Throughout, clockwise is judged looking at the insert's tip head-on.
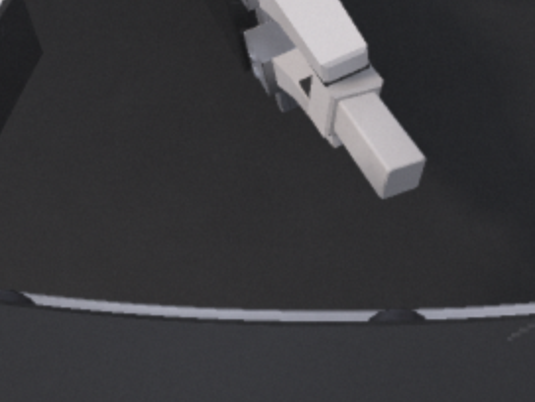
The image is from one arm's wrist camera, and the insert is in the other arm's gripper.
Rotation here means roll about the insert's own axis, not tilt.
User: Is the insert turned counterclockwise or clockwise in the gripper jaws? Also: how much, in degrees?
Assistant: 14° clockwise
